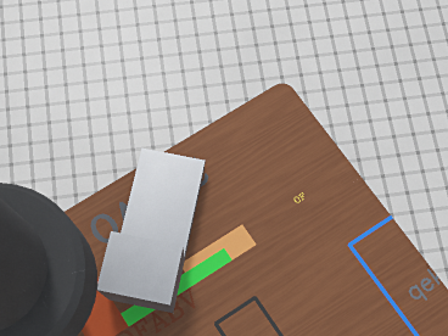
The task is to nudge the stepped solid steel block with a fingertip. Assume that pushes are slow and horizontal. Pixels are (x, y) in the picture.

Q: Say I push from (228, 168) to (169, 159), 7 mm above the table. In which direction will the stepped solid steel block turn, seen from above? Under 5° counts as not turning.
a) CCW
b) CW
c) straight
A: a
